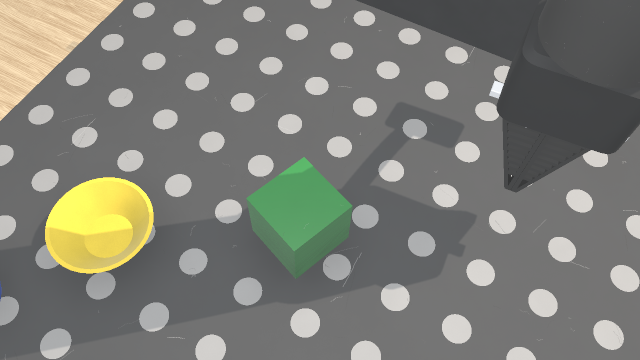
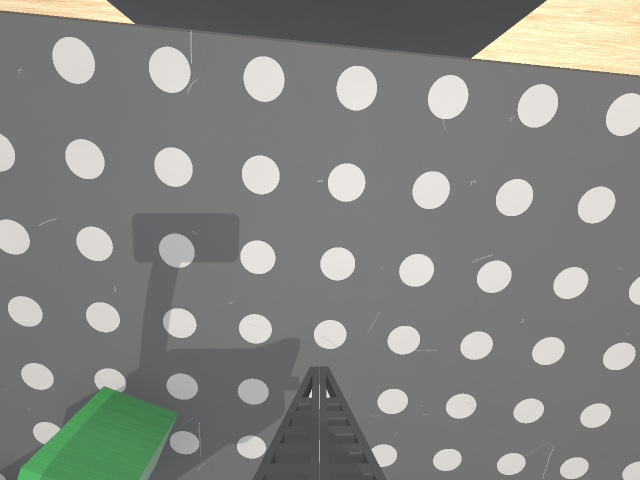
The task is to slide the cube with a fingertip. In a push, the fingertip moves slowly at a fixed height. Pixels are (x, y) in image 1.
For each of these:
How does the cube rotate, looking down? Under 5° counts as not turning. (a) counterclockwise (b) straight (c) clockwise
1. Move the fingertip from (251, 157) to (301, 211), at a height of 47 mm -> b
